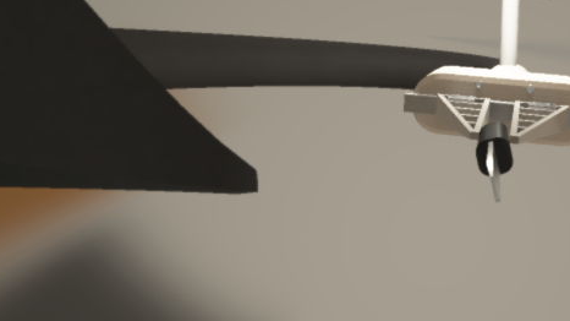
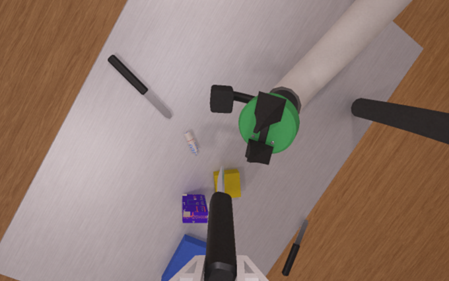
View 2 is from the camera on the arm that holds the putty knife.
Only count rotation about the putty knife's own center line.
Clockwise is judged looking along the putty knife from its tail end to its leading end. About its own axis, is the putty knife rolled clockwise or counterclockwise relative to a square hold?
Clockwise
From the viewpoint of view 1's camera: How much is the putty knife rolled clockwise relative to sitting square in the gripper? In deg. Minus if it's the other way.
-18
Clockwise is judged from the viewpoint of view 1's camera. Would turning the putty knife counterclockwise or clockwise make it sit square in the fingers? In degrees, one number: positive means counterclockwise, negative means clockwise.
-18
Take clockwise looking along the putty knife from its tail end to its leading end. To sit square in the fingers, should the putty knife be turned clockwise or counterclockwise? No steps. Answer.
Counterclockwise
